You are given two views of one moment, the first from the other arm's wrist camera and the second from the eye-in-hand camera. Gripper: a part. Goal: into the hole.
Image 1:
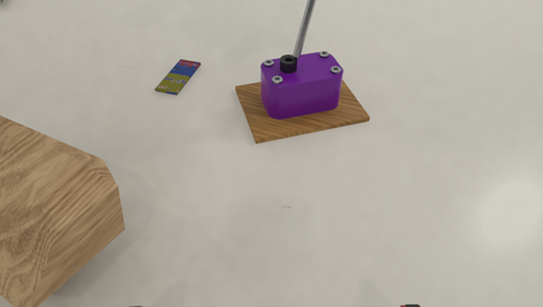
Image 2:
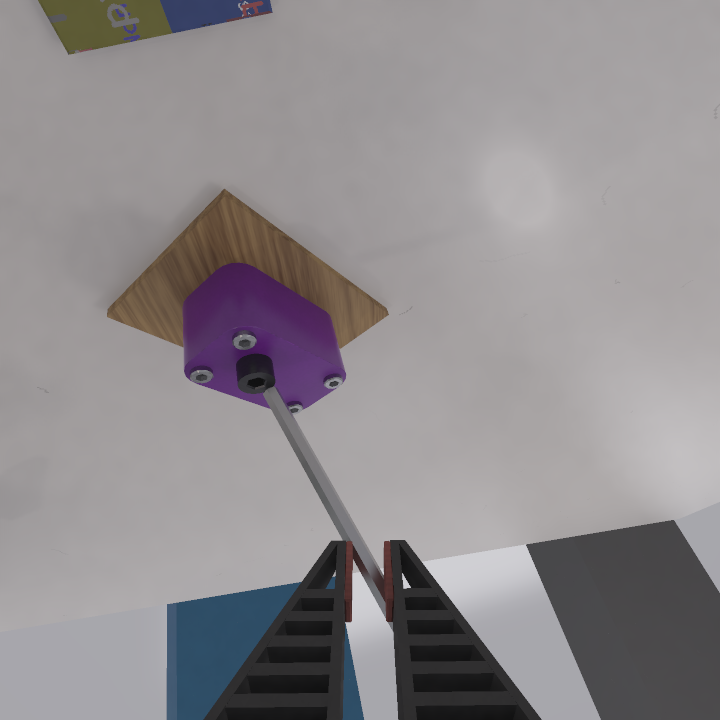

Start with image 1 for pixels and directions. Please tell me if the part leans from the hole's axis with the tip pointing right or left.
Left

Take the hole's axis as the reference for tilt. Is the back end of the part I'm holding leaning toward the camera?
No.

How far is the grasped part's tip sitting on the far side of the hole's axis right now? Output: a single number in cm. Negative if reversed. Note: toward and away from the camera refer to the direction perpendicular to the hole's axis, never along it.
+0.17

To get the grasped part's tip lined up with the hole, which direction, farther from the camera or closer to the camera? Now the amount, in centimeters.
0.17 cm closer

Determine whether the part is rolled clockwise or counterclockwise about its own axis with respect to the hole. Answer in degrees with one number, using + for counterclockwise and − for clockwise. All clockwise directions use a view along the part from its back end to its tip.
-19

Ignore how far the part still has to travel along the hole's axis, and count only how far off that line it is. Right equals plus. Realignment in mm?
-4.3 mm
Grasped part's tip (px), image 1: [296, 56]
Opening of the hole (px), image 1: [288, 59]
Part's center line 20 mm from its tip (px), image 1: [305, 22]
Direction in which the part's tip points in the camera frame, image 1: [-0.23, 0.83, 0.51]
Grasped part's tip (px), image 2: [269, 390]
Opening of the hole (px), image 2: [256, 383]
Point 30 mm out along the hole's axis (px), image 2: [269, 484]
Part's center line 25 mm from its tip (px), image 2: [311, 464]
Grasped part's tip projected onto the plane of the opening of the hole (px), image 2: [269, 388]
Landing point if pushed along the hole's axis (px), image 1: [296, 57]

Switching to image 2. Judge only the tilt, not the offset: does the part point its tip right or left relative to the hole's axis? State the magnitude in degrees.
18° left

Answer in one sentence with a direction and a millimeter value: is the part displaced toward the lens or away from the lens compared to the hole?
It is displaced 3.2 mm away from the lens.
